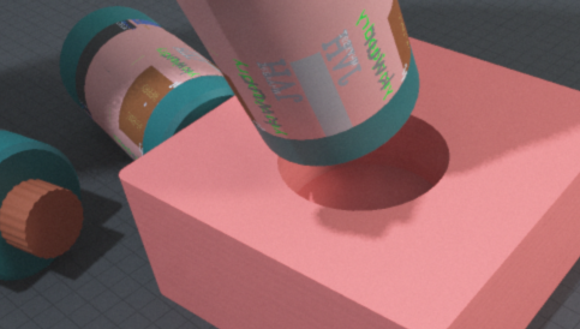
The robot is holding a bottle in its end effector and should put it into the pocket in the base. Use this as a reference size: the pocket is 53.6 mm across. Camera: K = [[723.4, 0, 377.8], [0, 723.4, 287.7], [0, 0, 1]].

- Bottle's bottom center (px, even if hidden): (338, 102)
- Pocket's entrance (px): (363, 155)
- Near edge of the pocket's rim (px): (368, 210)
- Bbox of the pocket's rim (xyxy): [277, 107, 449, 210]
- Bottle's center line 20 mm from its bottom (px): (316, 52)
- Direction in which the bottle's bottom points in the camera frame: [0.26, 0.46, 0.85]
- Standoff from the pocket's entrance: 18 mm
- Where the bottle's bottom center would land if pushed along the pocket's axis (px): (342, 151)
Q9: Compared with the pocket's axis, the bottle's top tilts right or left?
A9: Left
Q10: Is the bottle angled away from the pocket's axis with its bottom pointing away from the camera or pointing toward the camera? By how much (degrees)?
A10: Away, 14°
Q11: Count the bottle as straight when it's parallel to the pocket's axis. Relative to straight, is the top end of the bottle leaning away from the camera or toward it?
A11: It leans 14 degrees toward the camera.
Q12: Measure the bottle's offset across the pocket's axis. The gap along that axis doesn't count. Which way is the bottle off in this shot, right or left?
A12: It's off to the left.
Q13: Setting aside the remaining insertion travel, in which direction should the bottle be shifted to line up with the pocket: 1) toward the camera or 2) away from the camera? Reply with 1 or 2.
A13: 1
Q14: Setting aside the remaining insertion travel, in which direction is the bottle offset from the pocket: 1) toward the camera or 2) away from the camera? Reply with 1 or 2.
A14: 2
